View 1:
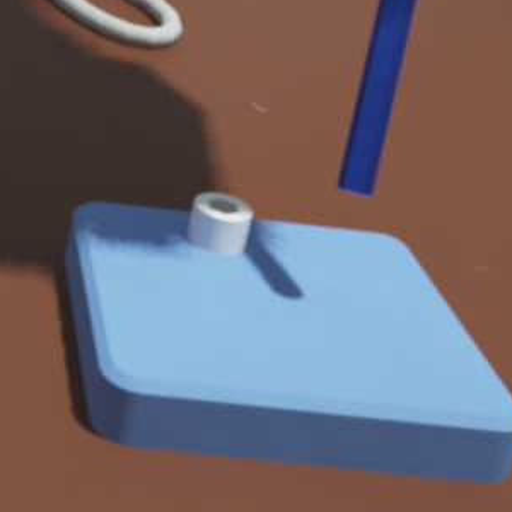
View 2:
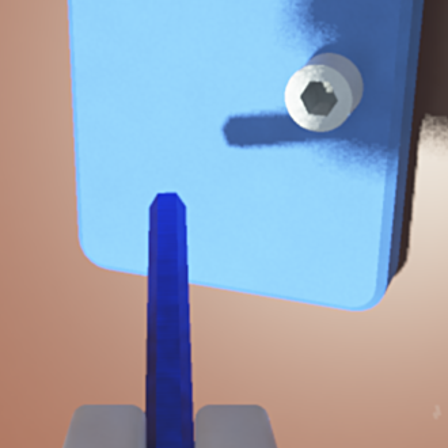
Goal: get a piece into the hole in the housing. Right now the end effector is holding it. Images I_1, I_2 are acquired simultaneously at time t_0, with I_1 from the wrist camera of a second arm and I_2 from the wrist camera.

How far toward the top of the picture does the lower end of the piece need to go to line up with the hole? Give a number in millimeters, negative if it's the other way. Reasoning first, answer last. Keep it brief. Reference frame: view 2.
Leading end at (167, 205), hole at (318, 98)
Gap along the axis ≈ 15.3 mm
Pushed straight in, it lands at (200, 173)
Its miss has a component of 89.7 px toward the bottom of the picture
Scale that way ≈ 5.77 px/mm
Offset = 89.7 / 5.77 = 15.5 mm
Answer: 15.5

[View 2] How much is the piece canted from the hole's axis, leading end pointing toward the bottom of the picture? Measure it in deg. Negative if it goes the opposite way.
-8
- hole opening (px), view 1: (223, 206)
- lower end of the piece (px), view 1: (354, 192)
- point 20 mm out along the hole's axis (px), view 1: (244, 110)
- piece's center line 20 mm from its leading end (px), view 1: (379, 79)
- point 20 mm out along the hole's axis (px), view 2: (282, 136)
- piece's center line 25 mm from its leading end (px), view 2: (168, 293)
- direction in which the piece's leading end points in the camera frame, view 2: [-0.01, -0.58, 0.82]
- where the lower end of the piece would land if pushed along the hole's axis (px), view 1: (334, 270)
